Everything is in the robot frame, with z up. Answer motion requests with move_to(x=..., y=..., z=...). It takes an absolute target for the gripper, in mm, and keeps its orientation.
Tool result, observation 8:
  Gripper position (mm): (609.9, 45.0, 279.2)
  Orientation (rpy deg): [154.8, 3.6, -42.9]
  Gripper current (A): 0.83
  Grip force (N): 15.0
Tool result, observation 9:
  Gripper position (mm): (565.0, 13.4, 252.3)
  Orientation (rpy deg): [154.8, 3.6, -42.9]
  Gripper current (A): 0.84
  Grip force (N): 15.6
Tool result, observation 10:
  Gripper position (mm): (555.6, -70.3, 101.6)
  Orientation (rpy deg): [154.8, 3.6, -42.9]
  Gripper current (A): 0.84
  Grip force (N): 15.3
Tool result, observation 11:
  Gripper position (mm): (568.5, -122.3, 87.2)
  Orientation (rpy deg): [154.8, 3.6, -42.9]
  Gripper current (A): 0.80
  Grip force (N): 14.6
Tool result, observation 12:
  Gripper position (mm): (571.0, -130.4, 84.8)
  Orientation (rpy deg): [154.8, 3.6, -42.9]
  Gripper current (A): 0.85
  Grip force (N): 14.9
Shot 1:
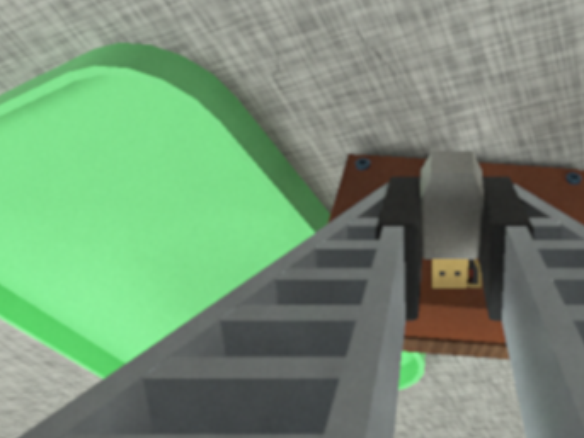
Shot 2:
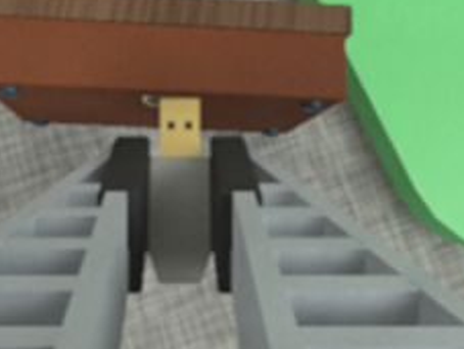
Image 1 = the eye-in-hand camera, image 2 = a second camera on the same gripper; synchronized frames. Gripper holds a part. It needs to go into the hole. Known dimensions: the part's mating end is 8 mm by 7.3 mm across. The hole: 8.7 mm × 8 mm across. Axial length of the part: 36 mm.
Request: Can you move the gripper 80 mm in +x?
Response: move_to(x=651.0, y=-130.4, z=84.8)
